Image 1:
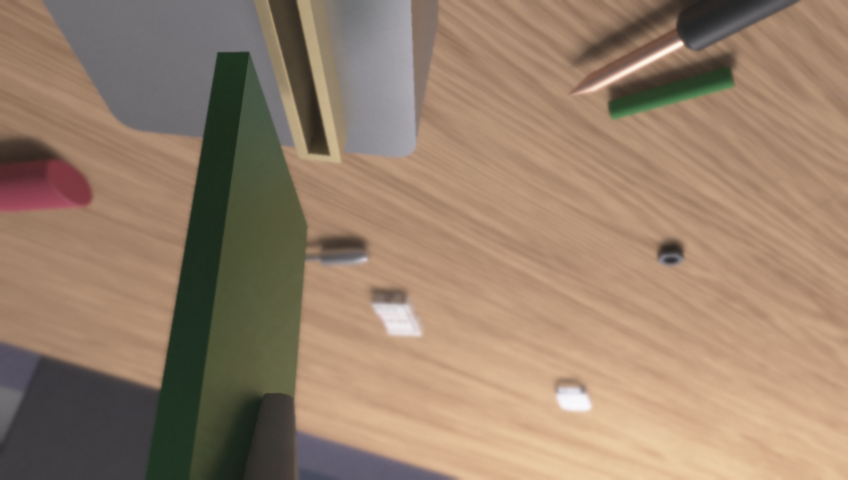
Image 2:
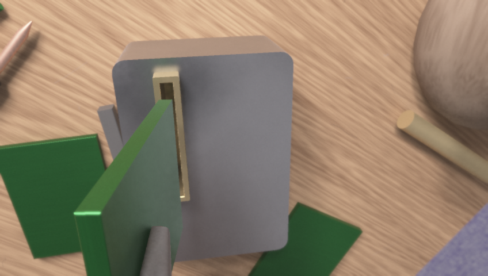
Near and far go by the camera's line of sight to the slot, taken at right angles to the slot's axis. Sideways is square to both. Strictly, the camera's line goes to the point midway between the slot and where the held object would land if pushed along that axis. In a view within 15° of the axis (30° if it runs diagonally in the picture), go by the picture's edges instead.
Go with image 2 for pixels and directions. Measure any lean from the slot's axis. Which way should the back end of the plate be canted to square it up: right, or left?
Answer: It should be canted right.
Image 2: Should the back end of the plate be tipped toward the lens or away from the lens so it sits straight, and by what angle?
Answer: Away from the lens, 2°
